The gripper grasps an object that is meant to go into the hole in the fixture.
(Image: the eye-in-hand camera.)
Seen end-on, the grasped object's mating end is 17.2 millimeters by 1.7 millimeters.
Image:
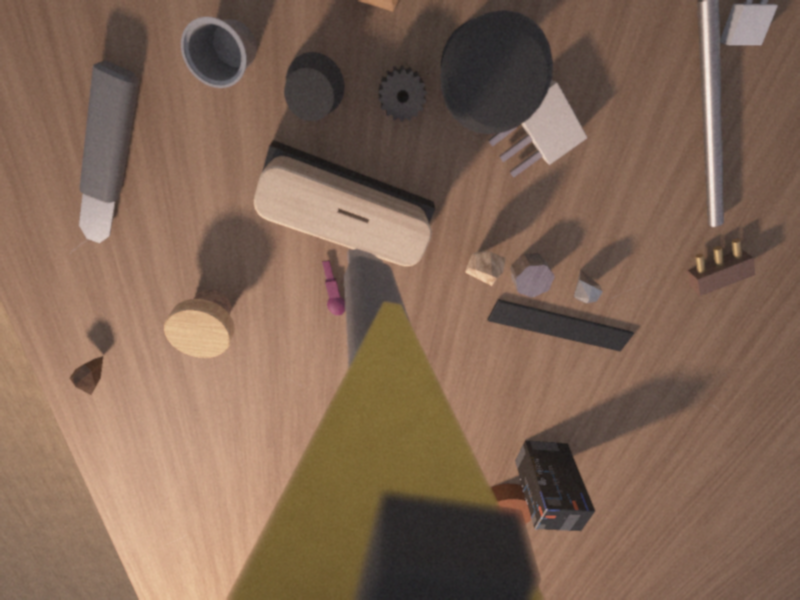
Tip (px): [364, 251]
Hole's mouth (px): [353, 215]
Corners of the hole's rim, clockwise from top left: [338, 208], [369, 219], [368, 223], [337, 212]
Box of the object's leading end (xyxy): [356, 248, 371, 254]
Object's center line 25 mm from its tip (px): [367, 267]
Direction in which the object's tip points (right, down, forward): [-0.13, -0.39, 0.91]
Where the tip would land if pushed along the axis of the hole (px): [363, 226]
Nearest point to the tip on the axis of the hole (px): [353, 239]

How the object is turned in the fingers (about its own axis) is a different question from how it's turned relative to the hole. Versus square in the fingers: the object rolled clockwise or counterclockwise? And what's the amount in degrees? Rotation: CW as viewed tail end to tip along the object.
10 degrees clockwise

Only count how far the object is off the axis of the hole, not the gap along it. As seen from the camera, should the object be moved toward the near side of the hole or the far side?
near

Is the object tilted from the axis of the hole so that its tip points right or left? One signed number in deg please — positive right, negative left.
-2

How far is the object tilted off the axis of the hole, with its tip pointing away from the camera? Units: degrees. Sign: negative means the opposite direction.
6

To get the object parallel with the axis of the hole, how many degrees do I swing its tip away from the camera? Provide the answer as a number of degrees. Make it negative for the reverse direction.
-6
